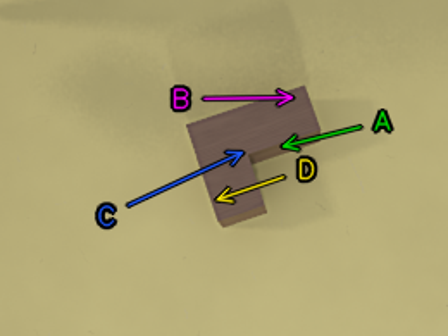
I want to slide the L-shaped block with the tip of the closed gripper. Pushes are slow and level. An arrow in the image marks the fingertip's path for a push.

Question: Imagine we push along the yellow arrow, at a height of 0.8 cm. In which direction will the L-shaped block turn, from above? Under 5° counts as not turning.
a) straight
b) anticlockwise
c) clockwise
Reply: c
